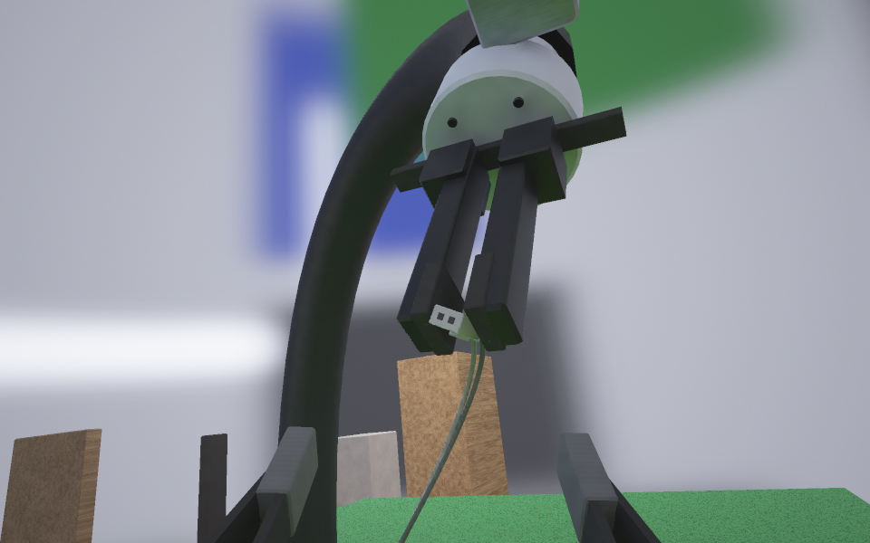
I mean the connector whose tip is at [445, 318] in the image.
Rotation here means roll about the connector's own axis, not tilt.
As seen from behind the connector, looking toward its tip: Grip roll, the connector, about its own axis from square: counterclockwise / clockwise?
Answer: counterclockwise
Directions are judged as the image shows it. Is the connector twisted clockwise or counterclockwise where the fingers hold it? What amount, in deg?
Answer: clockwise, 24 degrees
